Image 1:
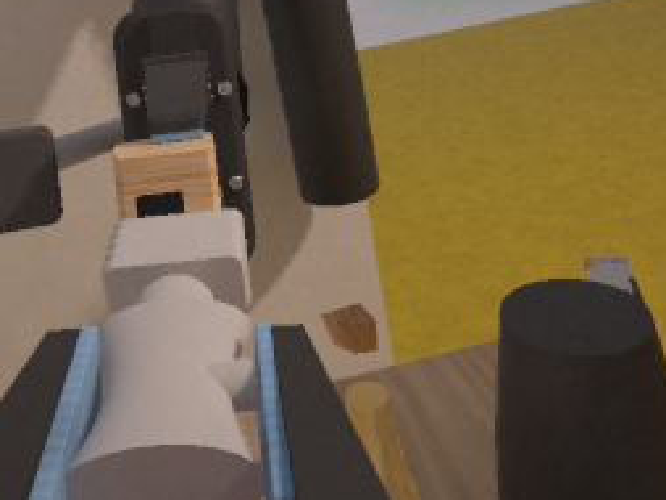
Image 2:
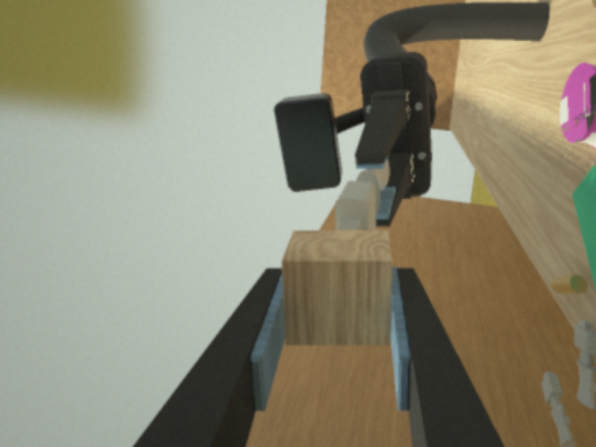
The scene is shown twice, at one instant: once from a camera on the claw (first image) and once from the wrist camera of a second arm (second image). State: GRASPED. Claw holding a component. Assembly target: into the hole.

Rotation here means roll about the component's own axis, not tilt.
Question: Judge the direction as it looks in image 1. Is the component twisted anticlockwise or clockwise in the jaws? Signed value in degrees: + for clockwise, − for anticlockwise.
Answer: -5

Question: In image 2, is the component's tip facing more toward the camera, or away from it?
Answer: Toward
